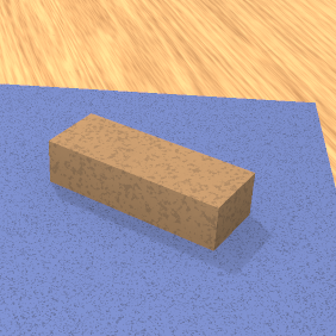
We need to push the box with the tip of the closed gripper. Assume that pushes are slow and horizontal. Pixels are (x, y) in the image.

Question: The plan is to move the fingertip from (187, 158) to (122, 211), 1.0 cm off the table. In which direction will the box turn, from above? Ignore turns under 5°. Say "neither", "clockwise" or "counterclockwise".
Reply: clockwise
